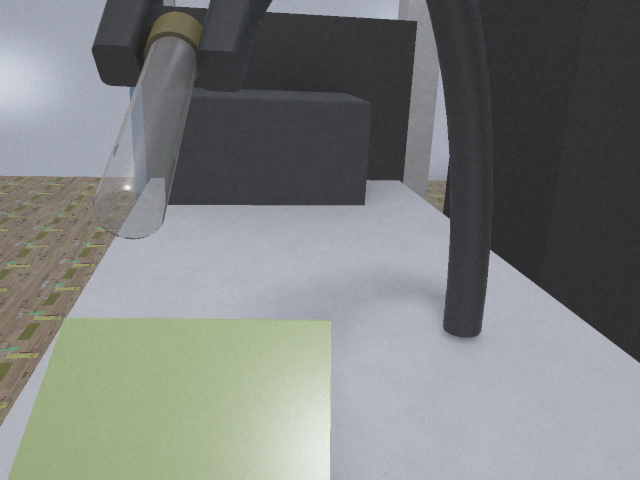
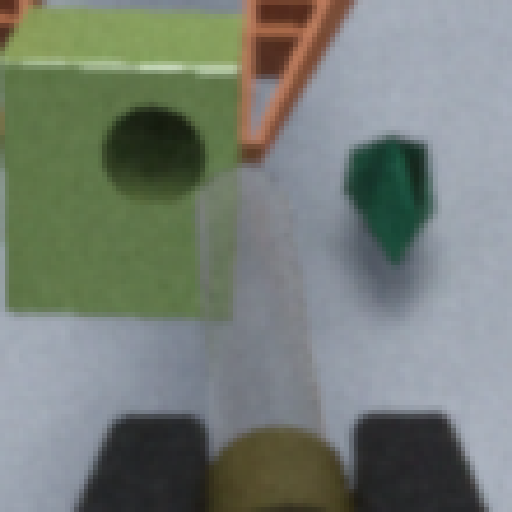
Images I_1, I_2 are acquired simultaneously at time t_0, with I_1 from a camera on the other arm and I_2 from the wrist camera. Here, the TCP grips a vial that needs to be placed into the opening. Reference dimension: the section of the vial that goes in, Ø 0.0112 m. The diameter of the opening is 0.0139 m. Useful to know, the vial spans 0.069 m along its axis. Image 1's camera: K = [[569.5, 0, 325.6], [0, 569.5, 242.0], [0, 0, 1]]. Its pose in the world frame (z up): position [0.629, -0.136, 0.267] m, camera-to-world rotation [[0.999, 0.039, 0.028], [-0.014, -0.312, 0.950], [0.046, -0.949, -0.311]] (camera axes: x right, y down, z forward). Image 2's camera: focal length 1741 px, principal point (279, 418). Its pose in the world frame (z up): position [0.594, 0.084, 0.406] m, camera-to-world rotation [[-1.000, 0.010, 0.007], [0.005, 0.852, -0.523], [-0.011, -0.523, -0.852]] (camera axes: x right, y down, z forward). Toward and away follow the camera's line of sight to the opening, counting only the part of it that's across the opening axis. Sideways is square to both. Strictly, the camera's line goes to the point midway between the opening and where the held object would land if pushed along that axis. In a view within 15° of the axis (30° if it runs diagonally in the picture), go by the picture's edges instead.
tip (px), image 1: (127, 215)
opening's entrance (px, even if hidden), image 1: (179, 364)
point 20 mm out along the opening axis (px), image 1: (201, 248)
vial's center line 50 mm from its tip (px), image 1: (169, 73)
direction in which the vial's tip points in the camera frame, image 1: [0.07, 0.68, -0.73]
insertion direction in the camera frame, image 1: [-0.01, 0.78, -0.63]
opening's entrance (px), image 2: (154, 156)
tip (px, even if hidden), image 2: (241, 205)
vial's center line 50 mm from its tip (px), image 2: (271, 443)
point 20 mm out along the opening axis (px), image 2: (143, 205)
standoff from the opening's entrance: 25 mm
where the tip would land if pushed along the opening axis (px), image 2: (246, 144)
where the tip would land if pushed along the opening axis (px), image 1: (83, 356)

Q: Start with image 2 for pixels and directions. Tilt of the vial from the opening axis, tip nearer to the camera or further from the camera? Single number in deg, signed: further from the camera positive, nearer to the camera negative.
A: -8

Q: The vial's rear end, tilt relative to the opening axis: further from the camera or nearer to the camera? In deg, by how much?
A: further, 8°

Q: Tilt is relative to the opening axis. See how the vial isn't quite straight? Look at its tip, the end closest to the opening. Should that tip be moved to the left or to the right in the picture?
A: Right

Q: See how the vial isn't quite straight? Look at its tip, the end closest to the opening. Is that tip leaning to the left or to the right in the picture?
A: Left

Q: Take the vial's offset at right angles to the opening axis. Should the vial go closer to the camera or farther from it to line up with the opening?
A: Farther

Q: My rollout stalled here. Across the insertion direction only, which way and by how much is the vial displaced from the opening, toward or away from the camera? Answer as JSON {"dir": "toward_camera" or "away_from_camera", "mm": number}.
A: {"dir": "toward_camera", "mm": 4}

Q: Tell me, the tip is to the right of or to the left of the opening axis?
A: right
